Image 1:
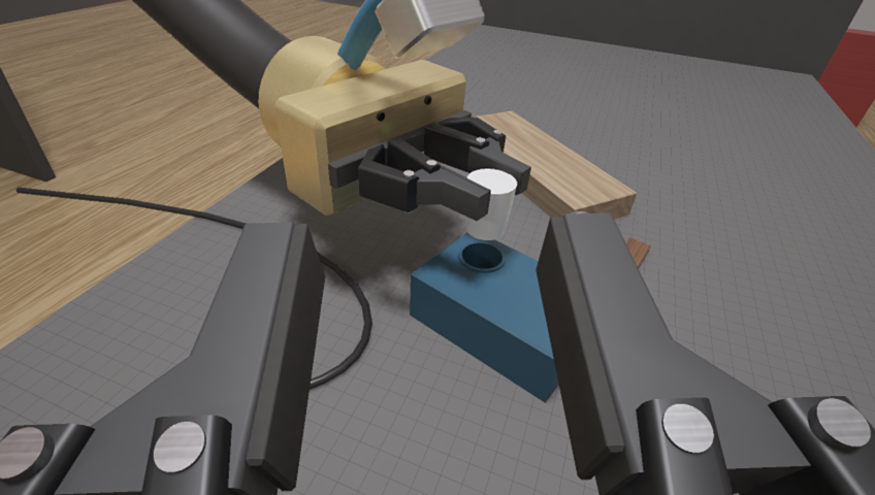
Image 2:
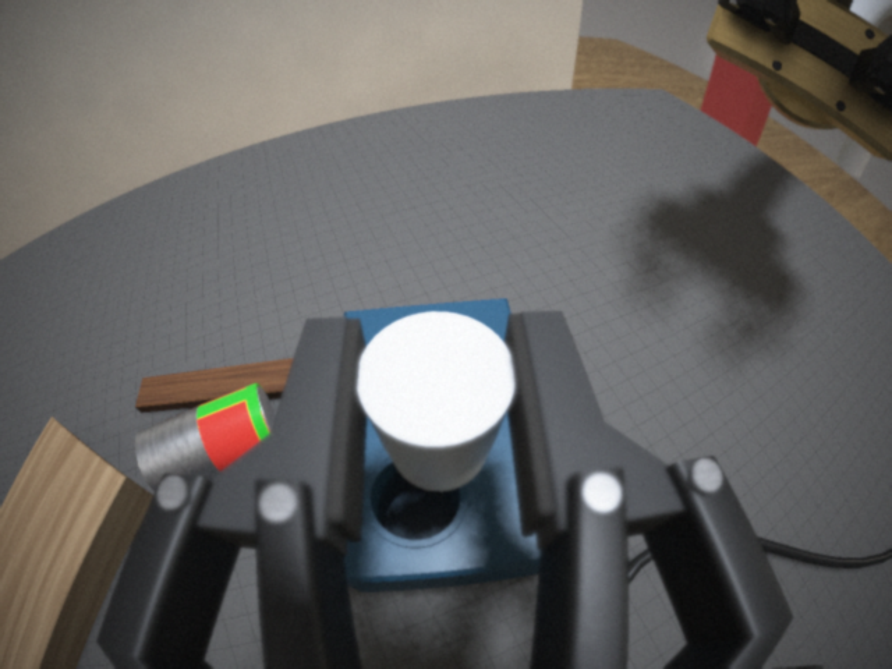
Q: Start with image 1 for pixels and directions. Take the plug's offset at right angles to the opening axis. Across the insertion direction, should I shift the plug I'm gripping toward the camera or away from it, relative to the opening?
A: I should shift it away from the camera.

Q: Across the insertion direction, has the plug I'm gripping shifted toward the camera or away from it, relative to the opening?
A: It has shifted toward the camera.
